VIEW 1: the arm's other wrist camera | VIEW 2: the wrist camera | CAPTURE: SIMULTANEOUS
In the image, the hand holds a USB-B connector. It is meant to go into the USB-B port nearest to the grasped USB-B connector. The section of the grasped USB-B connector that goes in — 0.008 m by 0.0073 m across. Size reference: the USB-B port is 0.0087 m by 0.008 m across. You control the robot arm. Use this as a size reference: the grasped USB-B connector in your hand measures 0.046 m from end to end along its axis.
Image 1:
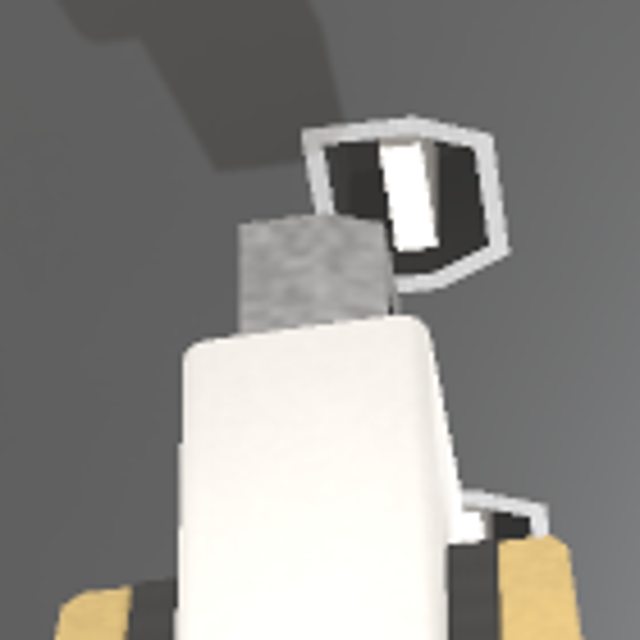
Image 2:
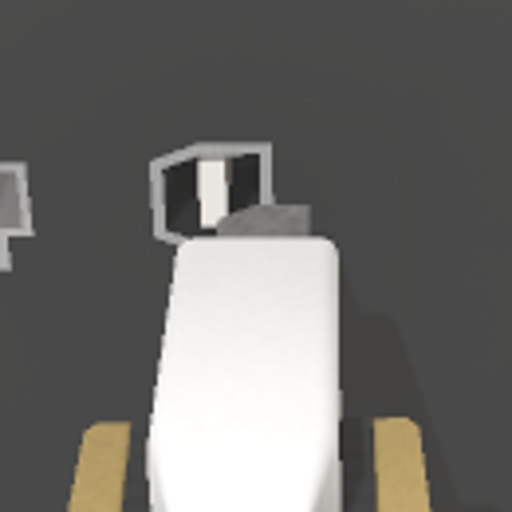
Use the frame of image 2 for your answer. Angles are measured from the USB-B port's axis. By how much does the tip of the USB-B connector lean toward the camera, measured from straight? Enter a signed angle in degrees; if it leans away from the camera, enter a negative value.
-7.9°

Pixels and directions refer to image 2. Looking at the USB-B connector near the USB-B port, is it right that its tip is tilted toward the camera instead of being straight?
No

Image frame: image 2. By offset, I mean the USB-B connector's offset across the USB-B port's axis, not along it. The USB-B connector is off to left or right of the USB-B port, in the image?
Right

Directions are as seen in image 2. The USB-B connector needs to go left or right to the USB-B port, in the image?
Left

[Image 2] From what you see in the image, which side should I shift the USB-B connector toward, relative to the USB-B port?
The left
